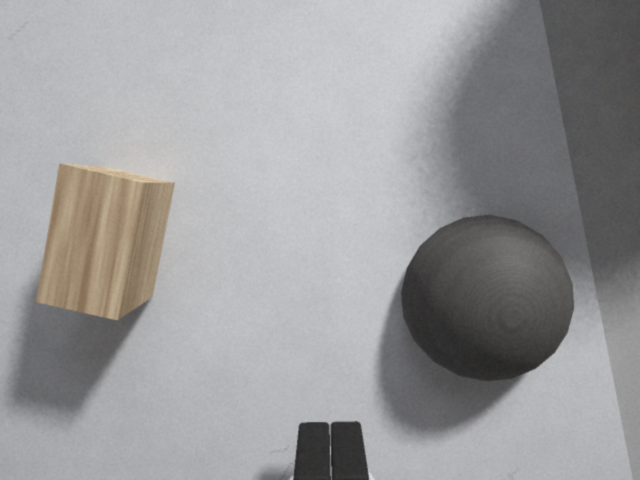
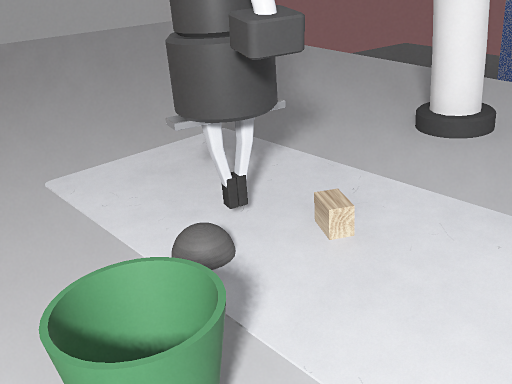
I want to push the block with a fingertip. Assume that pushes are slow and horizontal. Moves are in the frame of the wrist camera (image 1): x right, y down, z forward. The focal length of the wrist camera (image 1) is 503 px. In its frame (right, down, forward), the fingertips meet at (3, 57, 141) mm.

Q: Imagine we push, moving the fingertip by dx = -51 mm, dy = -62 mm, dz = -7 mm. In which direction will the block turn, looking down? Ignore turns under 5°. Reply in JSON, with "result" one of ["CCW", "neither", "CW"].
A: {"result": "CCW"}

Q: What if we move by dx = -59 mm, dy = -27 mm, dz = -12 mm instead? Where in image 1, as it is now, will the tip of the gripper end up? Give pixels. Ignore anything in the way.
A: (102, 358)
